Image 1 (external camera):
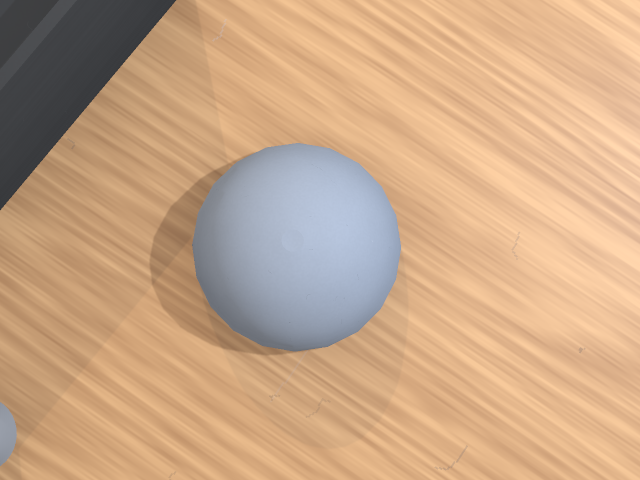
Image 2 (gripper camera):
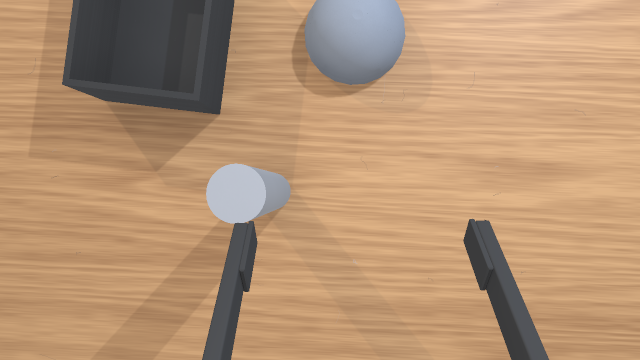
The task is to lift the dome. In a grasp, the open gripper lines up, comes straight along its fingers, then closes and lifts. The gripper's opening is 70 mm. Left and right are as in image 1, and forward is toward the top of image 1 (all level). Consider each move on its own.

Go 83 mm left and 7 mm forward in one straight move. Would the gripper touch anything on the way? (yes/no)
no

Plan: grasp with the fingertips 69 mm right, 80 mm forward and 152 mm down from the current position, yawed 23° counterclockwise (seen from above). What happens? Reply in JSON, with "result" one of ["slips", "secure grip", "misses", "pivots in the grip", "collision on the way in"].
{"result": "slips"}
